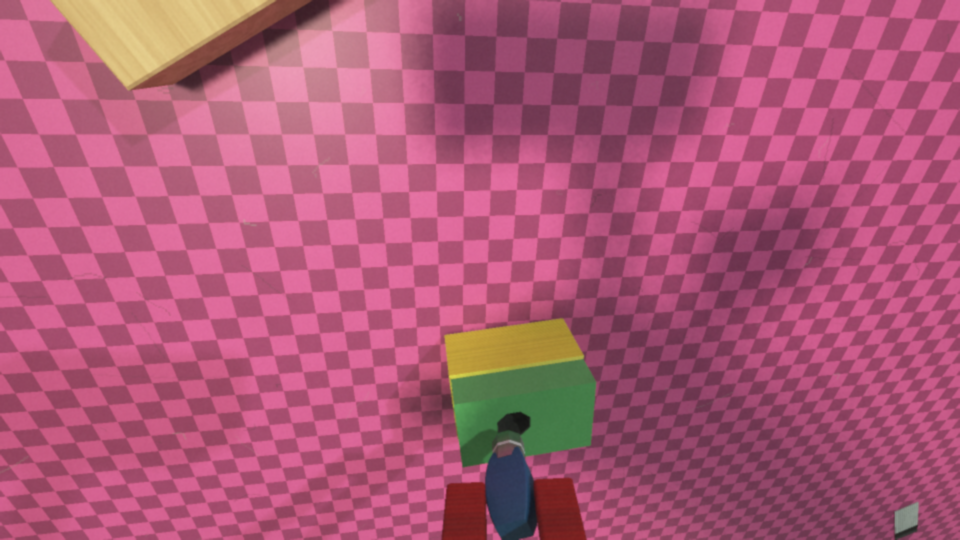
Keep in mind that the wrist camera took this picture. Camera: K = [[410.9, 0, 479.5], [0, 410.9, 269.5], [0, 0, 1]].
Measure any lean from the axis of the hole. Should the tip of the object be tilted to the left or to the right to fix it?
The tip should be tilted to the left.
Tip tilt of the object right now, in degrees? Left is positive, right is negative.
-7.5°
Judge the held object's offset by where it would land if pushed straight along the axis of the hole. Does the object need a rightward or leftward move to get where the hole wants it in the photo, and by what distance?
Rightward, 3.1 mm
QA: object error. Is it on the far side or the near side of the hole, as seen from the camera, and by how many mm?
Near side, 1.2 mm
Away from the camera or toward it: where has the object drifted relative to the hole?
Toward it
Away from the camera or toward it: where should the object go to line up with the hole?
Away from it
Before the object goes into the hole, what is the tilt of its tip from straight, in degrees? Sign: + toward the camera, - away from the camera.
-5.5°
